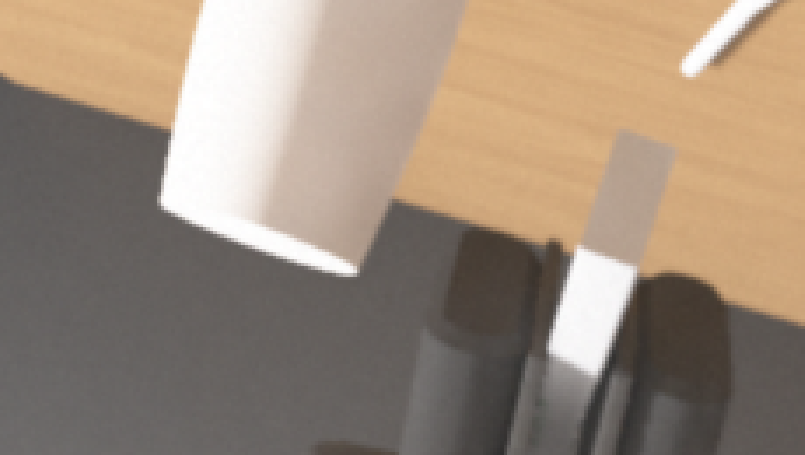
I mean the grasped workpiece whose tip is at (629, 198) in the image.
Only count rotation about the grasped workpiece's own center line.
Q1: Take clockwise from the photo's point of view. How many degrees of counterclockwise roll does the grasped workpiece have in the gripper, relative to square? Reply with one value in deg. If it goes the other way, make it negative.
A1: -7
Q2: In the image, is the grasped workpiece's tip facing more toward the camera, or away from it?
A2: Toward
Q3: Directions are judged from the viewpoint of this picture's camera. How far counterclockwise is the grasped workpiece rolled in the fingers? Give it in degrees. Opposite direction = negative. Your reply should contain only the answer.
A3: -7
